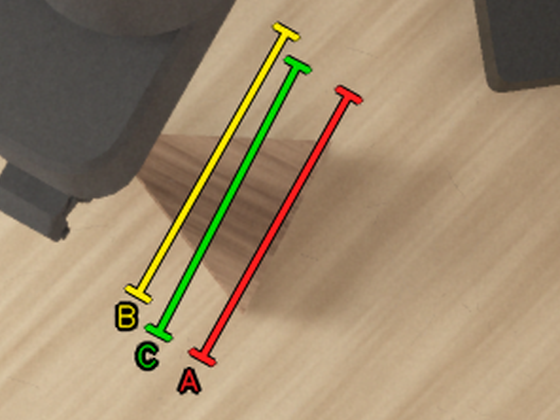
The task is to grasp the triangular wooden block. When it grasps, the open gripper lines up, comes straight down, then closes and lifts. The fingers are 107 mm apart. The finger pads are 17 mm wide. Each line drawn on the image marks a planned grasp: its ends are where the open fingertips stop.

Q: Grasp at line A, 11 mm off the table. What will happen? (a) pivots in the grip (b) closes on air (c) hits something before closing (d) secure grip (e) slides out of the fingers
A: d
